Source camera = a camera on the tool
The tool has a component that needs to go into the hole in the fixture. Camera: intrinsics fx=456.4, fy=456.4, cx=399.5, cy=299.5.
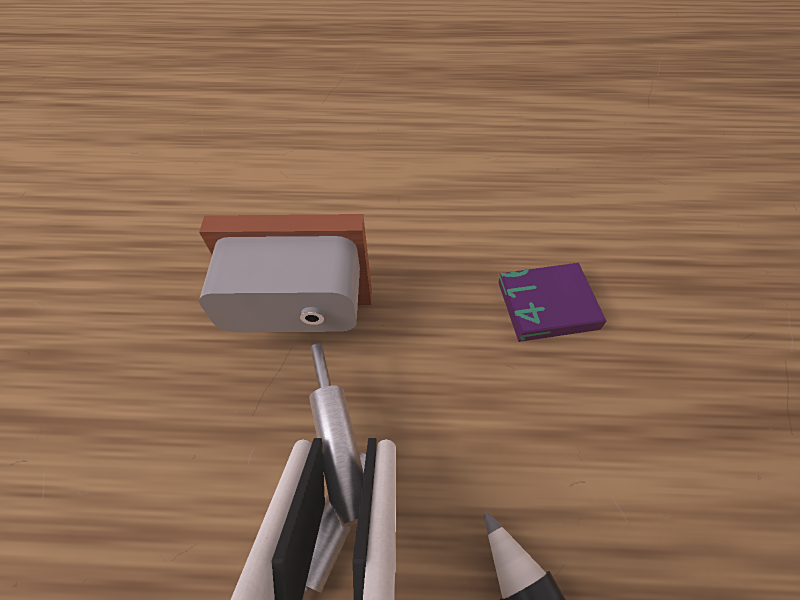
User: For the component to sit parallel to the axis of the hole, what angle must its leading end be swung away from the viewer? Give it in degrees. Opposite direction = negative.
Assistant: -4
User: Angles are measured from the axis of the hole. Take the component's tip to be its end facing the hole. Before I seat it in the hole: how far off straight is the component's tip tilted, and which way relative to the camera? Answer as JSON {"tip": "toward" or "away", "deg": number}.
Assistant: {"tip": "away", "deg": 4}
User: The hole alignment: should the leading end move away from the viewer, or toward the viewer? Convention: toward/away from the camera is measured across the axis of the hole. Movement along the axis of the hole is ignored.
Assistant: toward
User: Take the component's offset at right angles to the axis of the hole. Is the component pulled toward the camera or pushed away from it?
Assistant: pushed
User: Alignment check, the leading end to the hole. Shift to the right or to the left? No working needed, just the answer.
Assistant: left
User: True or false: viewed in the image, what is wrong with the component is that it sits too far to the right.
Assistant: True
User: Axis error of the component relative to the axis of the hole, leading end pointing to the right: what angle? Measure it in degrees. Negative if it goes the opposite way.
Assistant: -16
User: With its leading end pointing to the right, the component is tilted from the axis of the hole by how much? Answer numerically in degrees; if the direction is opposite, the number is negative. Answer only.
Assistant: -16
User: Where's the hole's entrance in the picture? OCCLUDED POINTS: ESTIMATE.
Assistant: (312, 318)
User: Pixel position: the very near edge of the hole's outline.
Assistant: (312, 314)
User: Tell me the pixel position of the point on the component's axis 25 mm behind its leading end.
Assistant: (331, 414)
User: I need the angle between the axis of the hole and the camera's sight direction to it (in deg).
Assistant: 59
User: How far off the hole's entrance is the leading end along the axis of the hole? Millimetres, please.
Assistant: 4.8 mm
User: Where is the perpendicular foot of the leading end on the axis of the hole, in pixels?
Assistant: (310, 331)
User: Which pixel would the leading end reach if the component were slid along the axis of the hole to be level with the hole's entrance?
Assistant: (317, 332)
